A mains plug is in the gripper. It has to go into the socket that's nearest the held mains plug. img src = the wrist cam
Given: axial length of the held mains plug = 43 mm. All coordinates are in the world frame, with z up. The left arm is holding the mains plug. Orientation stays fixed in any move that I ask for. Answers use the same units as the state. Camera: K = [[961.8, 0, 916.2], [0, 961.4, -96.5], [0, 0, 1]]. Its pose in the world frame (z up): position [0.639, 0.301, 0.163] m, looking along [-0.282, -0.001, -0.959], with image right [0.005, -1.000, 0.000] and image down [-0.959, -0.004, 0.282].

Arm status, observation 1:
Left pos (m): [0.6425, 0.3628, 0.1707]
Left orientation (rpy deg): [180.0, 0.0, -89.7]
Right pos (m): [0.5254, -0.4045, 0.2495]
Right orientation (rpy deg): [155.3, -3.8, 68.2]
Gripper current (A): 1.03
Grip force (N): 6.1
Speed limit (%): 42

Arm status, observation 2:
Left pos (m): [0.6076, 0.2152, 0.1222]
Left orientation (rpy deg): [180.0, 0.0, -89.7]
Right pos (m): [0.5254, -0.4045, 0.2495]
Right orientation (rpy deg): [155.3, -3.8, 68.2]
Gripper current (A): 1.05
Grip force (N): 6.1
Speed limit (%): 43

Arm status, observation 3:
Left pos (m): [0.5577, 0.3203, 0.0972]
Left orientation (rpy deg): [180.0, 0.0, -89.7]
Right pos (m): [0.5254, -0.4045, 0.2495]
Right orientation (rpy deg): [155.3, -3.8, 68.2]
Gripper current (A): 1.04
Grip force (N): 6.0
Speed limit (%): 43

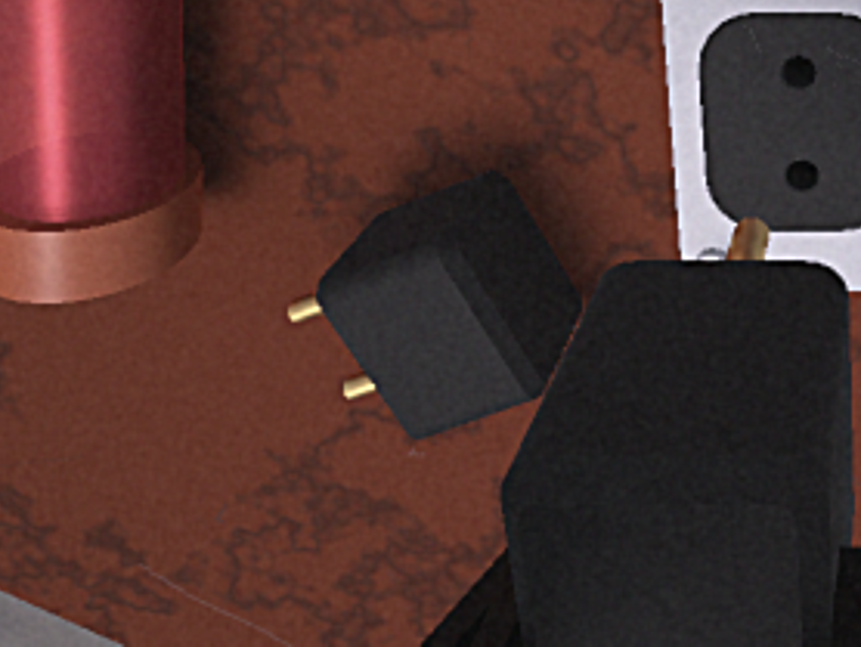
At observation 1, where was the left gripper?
[0.6425, 0.3628, 0.1707]

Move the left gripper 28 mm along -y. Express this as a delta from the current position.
[0.0000, -0.0280, 0.0000]

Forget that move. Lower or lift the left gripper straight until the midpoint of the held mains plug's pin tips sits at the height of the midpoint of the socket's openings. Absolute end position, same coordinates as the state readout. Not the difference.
[0.5577, 0.3203, 0.0561]
